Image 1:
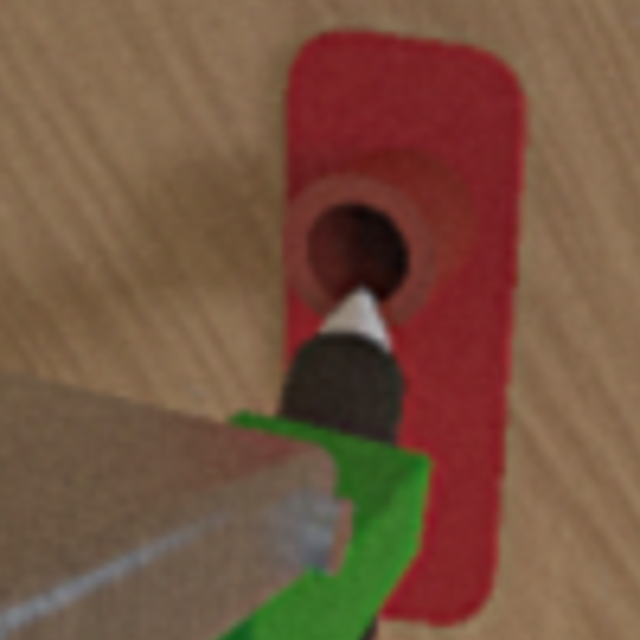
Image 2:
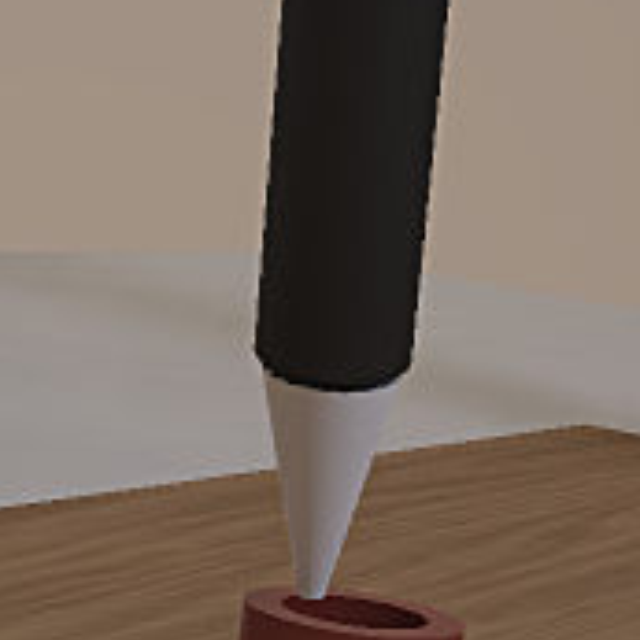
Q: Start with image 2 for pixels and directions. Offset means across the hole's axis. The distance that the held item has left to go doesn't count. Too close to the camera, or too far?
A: Too close.
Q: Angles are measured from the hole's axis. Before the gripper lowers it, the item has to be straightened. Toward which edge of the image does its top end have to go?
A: Right
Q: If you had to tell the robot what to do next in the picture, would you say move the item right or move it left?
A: I'd say move it right.
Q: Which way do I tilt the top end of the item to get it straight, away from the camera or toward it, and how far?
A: Away from the camera, 15 degrees
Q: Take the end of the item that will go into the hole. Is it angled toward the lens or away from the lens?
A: Away from the lens
